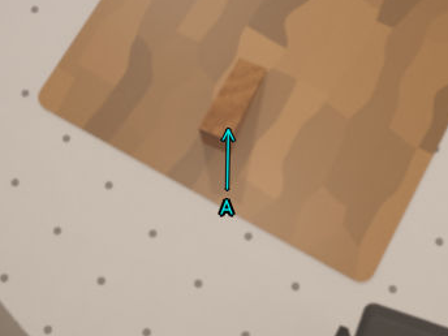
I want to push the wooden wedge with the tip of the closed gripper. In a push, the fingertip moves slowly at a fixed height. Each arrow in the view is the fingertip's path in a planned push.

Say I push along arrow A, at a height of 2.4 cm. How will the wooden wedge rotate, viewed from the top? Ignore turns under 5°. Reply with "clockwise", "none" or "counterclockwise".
none
